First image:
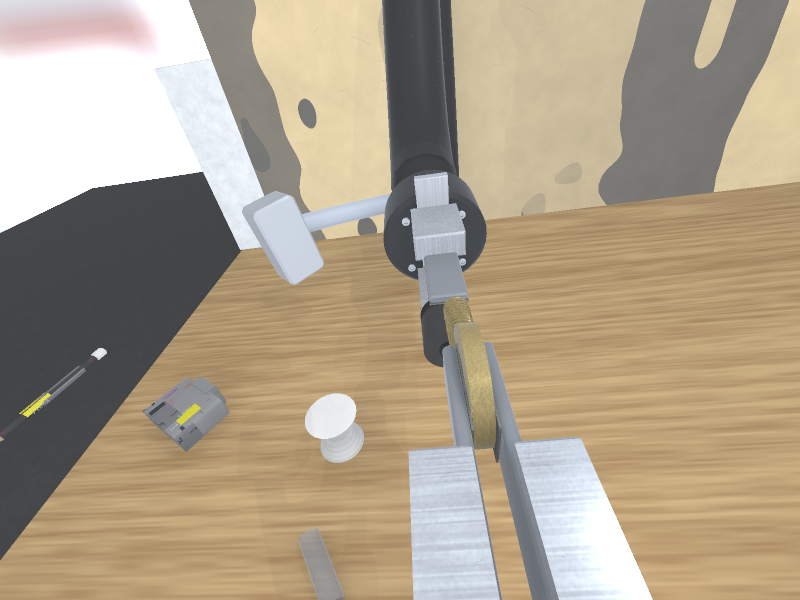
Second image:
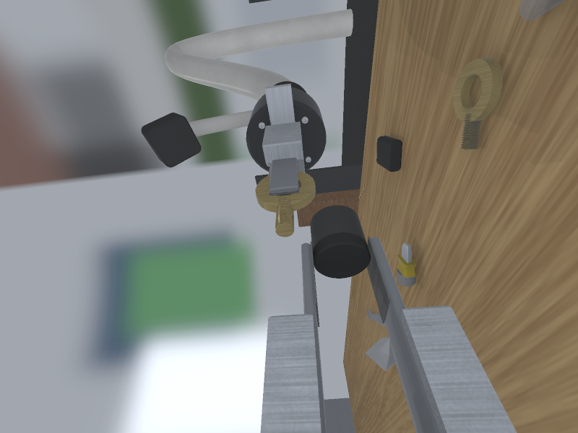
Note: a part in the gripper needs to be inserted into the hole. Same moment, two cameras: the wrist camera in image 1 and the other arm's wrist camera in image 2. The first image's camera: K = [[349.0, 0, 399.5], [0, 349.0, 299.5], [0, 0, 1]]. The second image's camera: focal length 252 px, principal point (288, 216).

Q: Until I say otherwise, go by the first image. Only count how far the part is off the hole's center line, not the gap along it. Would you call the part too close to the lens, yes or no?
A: Yes
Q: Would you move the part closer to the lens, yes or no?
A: No
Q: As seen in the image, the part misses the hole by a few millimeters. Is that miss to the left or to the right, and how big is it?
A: To the right, 5.0 mm
